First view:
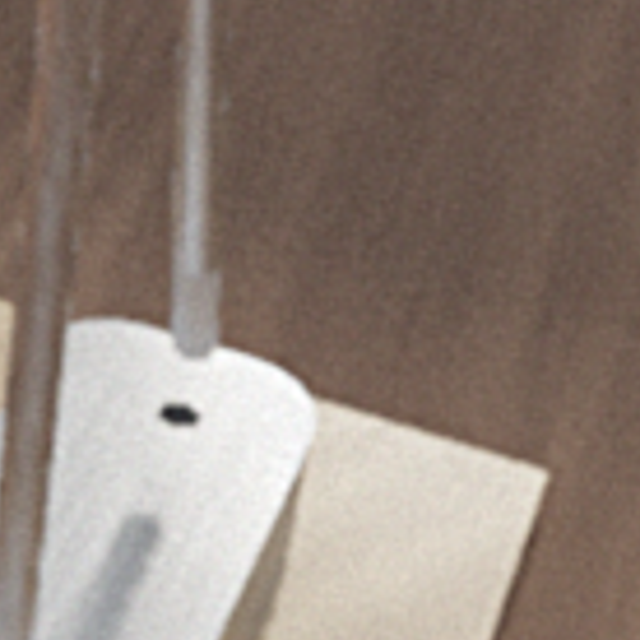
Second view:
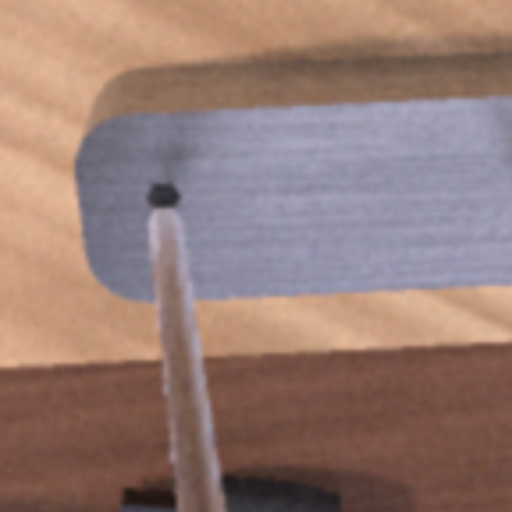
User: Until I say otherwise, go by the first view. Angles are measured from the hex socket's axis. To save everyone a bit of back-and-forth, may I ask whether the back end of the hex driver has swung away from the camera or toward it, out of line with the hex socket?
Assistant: Toward
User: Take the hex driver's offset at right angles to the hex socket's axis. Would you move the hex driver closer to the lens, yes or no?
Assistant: No
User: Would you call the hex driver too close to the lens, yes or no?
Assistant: Yes
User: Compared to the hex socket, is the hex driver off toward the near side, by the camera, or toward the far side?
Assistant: Toward the near side, 0.8 mm.
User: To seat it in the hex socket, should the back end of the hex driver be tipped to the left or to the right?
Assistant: right
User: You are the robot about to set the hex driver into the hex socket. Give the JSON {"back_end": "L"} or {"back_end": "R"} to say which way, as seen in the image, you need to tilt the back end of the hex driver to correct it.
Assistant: {"back_end": "R"}
